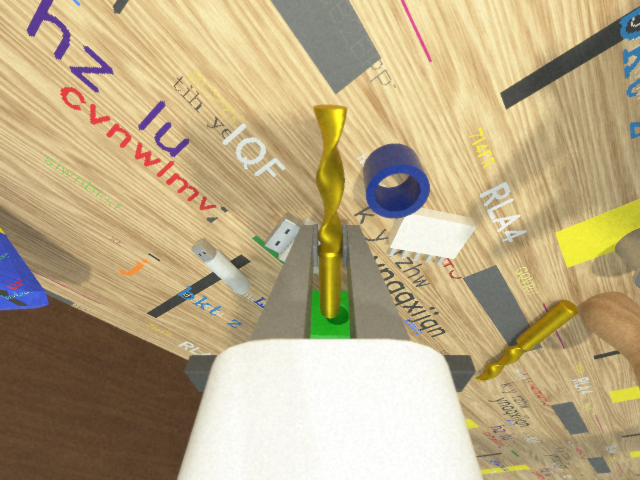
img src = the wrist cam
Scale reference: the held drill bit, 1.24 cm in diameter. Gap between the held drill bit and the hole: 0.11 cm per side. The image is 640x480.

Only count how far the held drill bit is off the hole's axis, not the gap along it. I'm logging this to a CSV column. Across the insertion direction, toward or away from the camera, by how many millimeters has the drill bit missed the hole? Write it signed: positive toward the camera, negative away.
3.0

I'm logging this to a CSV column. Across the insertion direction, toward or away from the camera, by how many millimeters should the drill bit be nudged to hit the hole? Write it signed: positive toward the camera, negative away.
-3.0
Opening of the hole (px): (337, 313)
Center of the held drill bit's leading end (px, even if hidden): (330, 310)
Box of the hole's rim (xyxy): [326, 304, 348, 323]
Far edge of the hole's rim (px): (337, 304)
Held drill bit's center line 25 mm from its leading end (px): (330, 285)
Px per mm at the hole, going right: 1.5
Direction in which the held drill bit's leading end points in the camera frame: [0.00, 0.75, 0.66]
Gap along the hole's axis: 0.73 cm
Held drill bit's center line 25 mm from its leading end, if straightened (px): (330, 285)
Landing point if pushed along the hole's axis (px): (330, 317)
